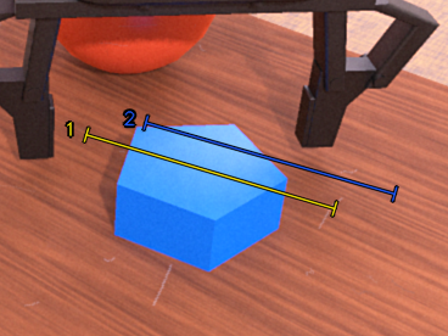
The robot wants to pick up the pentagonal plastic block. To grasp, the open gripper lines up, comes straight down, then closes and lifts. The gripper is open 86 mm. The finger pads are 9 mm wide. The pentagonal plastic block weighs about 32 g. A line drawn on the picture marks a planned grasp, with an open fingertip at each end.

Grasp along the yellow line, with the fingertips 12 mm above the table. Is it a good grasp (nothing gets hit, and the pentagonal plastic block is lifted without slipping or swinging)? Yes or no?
Yes
